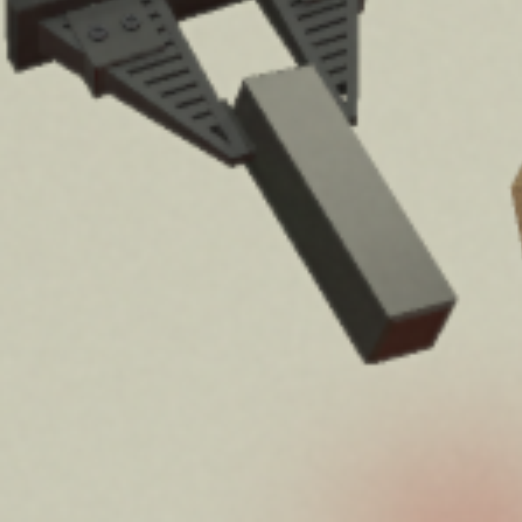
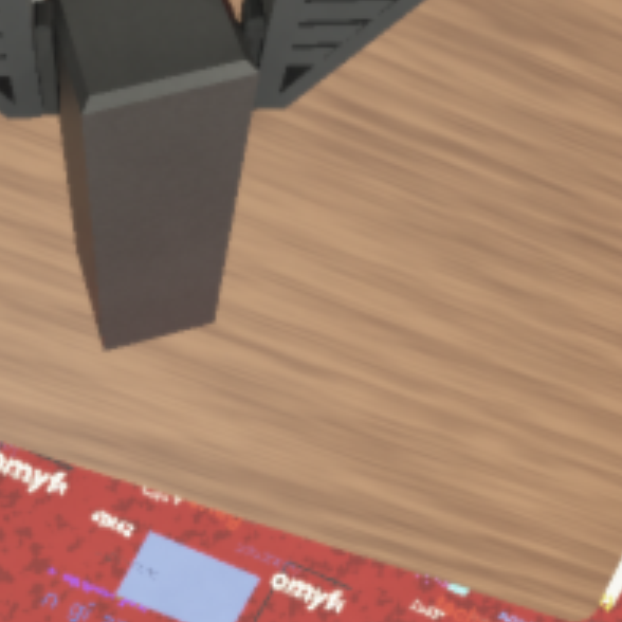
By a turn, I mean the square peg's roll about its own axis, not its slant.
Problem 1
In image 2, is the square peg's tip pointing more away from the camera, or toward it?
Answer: Away
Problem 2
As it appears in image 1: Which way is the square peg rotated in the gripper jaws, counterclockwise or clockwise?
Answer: Clockwise
